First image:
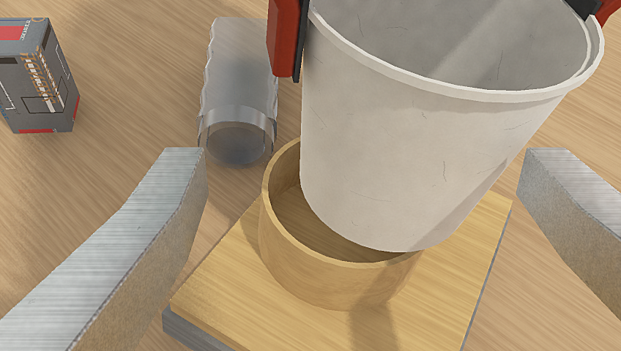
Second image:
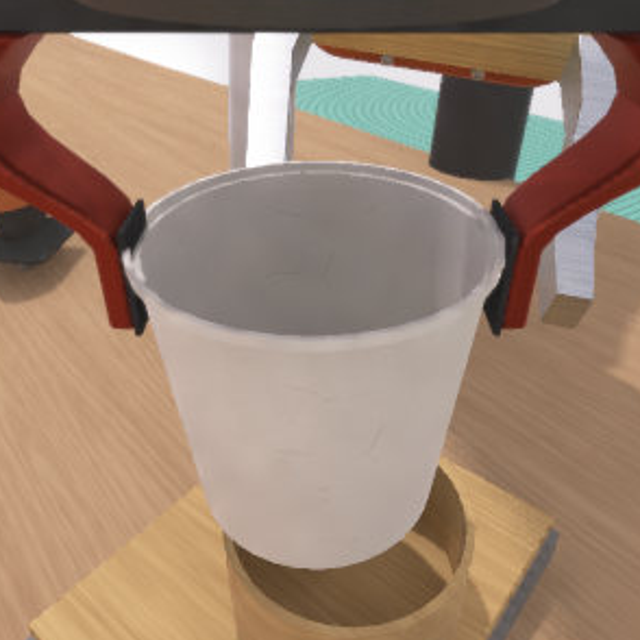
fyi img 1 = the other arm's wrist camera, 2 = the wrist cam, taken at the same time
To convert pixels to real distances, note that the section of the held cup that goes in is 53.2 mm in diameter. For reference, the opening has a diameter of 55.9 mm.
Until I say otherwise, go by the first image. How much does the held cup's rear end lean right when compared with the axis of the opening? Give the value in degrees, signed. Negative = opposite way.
0
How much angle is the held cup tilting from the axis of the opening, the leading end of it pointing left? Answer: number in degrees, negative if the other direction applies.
0
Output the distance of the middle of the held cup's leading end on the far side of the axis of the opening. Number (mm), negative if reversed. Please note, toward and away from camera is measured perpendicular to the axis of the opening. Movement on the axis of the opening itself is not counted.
-0.9
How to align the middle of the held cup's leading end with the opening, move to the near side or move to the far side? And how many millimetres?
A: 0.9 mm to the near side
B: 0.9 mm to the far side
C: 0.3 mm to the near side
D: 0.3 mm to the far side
B
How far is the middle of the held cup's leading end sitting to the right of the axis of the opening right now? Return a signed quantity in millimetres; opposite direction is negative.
8.7
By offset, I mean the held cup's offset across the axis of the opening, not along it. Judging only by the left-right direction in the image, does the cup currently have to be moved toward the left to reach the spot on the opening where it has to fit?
Yes
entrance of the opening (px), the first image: [351, 191]
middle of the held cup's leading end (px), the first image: [383, 181]
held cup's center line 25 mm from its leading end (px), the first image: [404, 122]
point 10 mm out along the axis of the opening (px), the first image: [357, 171]
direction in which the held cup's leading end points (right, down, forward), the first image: [-0.12, 0.66, 0.74]
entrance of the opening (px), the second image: [347, 511]
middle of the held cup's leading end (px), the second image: [317, 466]
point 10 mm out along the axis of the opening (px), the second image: [348, 483]
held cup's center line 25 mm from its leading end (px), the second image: [316, 386]
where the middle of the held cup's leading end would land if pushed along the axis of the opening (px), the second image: [317, 494]
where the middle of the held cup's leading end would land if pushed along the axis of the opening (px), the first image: [376, 201]
